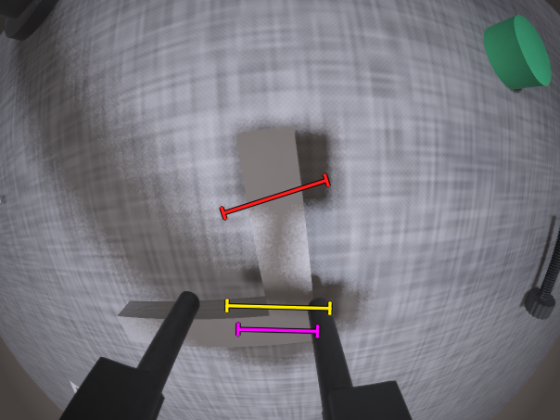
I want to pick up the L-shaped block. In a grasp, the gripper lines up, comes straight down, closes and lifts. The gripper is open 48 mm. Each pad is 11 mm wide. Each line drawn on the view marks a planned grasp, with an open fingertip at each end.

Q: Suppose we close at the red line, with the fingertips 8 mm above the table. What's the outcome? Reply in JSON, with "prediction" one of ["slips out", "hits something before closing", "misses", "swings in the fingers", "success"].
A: {"prediction": "success"}
